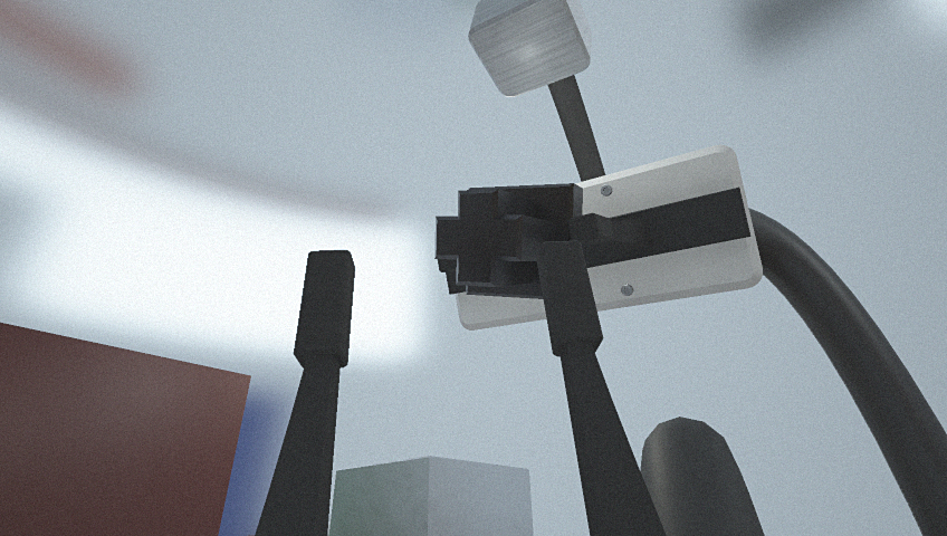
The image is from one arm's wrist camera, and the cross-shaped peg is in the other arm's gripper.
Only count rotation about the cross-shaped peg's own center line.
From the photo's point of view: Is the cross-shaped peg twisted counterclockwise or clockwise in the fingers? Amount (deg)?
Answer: 13° clockwise
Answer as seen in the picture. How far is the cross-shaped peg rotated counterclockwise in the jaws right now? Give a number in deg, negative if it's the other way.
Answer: -13
